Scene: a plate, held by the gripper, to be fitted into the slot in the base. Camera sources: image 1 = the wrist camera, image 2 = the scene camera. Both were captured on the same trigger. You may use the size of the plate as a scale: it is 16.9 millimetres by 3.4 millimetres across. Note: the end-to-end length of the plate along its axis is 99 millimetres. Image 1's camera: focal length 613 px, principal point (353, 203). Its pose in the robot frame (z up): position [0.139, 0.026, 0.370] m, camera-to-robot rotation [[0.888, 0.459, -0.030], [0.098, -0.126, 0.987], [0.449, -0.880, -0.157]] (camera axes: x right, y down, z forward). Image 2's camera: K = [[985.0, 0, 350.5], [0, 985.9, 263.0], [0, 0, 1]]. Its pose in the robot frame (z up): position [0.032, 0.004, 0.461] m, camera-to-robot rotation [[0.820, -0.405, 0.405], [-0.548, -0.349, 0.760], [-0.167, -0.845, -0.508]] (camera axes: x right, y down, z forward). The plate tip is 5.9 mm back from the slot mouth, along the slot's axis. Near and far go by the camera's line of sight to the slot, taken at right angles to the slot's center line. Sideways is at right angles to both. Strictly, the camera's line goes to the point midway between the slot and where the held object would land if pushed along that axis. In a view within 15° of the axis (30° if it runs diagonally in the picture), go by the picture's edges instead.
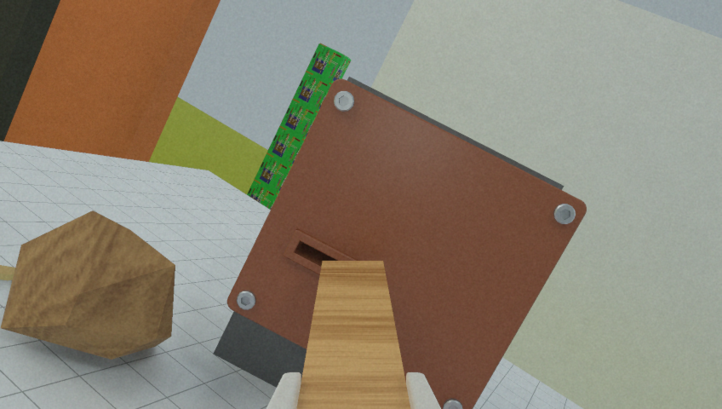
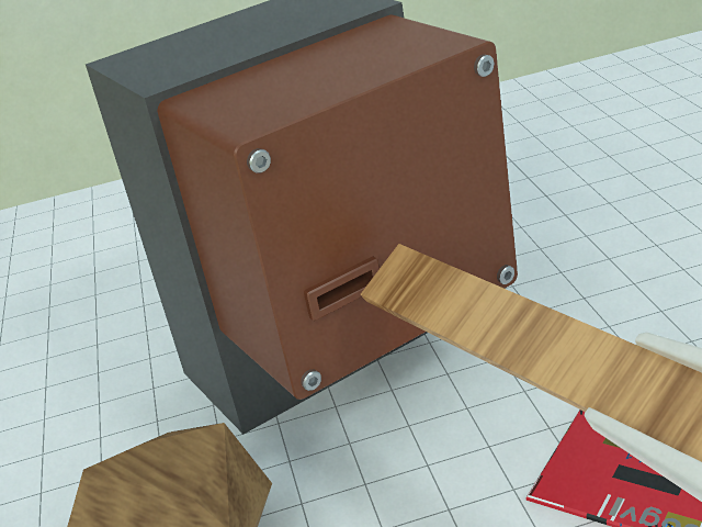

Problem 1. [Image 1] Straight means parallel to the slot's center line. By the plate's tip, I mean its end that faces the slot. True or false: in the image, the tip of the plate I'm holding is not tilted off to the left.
False
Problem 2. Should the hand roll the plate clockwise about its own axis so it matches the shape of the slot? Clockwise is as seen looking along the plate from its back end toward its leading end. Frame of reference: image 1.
yes
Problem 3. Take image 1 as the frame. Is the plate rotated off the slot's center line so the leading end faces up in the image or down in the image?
up
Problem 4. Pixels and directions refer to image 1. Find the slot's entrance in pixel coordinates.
(323, 260)
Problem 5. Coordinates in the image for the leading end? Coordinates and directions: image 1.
(352, 266)
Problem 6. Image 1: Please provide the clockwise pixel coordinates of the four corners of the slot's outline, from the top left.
(299, 240), (352, 268), (346, 280), (293, 252)
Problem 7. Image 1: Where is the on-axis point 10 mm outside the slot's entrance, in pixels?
(317, 268)
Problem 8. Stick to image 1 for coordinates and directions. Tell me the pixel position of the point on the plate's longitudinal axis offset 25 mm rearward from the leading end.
(352, 295)
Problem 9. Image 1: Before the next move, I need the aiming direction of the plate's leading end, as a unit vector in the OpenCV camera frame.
[0.00, -0.18, 0.98]
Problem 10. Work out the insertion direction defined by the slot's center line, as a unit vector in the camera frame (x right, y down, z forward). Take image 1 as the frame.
[0.10, -0.13, 0.99]
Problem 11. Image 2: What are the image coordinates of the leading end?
(382, 272)
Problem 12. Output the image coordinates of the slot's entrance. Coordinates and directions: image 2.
(346, 290)
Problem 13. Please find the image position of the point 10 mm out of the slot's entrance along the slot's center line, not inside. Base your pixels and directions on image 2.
(367, 304)
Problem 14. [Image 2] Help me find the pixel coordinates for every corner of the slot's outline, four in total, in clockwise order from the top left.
(317, 297), (372, 270), (374, 282), (320, 310)
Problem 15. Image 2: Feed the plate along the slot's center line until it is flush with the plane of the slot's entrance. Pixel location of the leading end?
(369, 264)
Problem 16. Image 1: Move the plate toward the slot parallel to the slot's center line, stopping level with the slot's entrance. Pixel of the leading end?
(354, 261)
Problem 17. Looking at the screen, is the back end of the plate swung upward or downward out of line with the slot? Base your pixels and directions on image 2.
upward
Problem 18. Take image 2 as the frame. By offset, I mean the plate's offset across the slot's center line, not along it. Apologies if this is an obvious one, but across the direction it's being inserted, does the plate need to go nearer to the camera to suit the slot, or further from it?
nearer
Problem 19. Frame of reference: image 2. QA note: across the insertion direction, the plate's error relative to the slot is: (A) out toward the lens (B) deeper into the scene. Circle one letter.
B
